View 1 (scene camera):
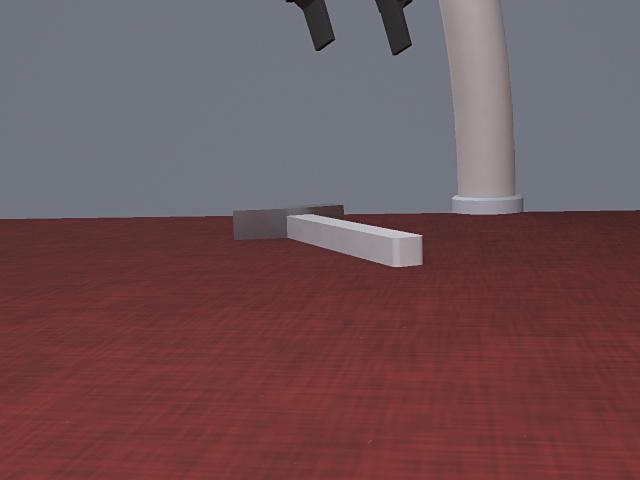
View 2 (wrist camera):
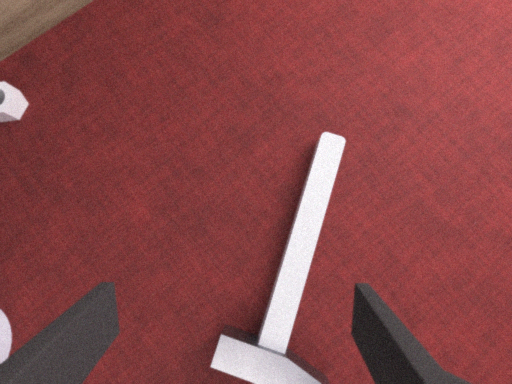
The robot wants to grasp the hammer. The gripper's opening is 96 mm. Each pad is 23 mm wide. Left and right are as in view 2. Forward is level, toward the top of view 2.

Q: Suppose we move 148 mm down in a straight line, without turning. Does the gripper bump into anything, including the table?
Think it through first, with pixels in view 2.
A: Path of the gripper's tip: (234, 308) to (248, 265)
Height above the table: 183 mm to 36 mm
Nothing is in the way.
Answer: No.
